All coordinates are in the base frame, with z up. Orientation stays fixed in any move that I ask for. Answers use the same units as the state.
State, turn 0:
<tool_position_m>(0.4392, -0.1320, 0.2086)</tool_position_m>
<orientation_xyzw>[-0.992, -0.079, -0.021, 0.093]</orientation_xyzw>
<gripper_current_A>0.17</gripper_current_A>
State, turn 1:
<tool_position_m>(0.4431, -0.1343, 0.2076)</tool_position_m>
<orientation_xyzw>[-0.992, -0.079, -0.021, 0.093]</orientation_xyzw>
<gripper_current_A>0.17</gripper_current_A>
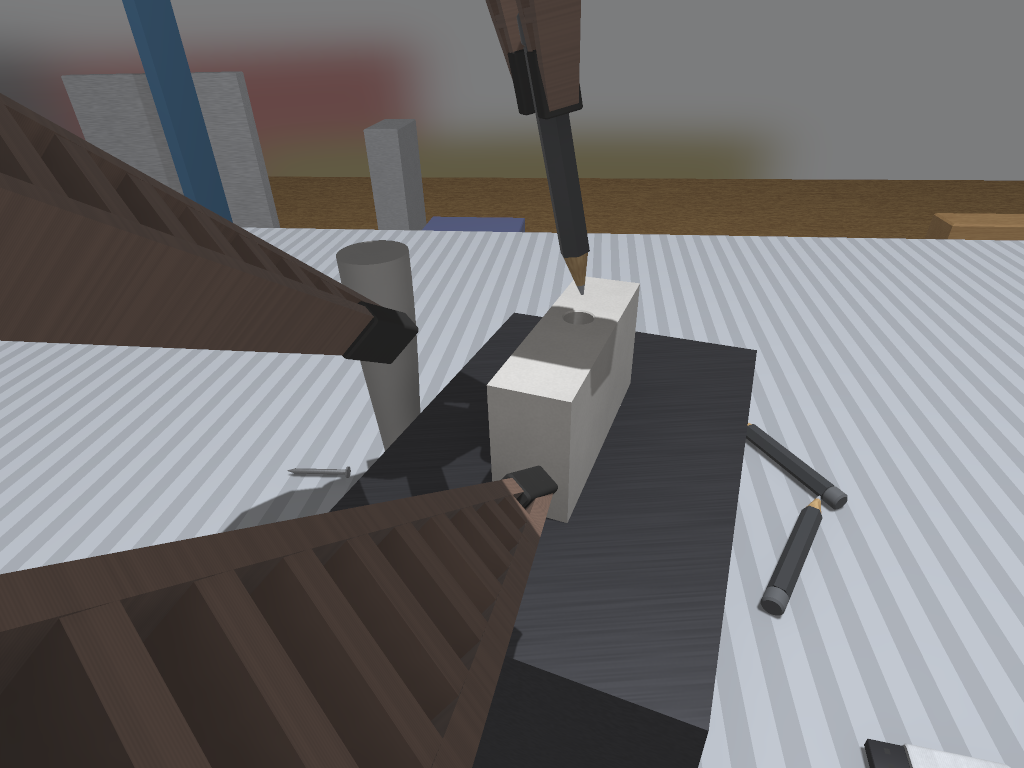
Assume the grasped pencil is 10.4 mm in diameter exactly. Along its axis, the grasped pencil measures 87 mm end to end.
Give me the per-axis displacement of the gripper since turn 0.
(0.0039, -0.0023, -0.0010)

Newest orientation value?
[-0.992, -0.079, -0.021, 0.093]

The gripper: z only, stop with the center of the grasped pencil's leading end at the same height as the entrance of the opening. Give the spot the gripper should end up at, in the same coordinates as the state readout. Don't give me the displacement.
(0.4431, -0.1343, 0.2002)
